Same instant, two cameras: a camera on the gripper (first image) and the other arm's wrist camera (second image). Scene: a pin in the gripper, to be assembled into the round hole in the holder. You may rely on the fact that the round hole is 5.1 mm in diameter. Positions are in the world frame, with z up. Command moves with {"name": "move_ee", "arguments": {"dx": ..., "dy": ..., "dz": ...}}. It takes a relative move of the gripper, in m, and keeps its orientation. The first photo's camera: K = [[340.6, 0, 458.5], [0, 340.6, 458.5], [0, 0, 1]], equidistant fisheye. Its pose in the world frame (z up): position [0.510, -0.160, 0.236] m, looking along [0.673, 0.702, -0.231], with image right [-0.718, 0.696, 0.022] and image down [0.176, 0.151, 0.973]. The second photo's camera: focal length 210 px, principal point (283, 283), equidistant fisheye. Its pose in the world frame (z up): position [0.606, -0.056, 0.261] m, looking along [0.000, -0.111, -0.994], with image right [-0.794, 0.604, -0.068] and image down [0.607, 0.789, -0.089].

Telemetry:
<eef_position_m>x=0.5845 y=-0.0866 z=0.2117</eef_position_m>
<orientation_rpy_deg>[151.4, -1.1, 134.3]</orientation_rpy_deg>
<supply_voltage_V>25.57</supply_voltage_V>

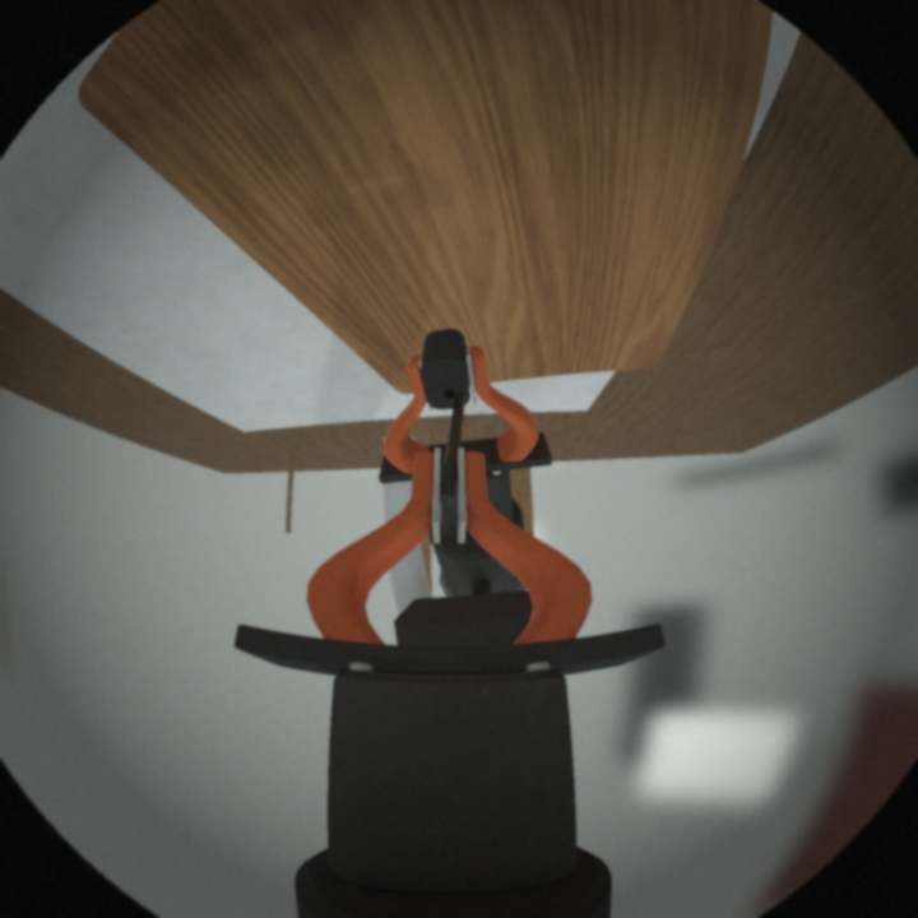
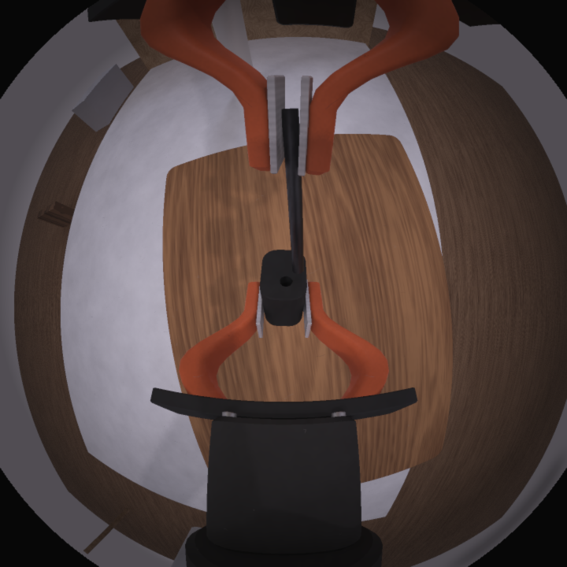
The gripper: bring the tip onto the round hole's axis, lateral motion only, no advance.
{"name": "move_ee", "arguments": {"dx": 0.0046, "dy": -0.0015, "dz": 0.0011}}
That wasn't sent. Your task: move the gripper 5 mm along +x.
{"name": "move_ee", "arguments": {"dx": 0.0050, "dy": 0.0000, "dz": 0.0000}}
